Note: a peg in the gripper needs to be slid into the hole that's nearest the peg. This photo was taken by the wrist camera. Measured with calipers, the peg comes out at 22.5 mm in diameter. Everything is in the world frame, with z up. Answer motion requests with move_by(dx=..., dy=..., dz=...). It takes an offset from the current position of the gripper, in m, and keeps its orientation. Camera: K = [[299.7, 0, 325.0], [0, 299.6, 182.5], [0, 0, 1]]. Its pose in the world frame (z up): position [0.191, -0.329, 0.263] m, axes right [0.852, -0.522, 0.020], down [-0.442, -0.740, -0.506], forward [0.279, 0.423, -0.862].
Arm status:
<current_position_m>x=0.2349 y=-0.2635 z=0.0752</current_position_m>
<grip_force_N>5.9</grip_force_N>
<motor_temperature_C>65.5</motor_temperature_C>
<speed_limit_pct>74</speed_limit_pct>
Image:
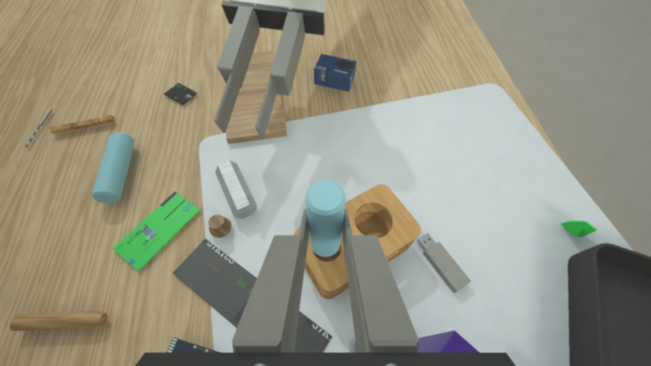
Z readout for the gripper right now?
0.0752
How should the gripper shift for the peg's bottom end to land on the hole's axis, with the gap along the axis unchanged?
move_by(dx=0.0009, dy=-0.0010, dz=0.0000)
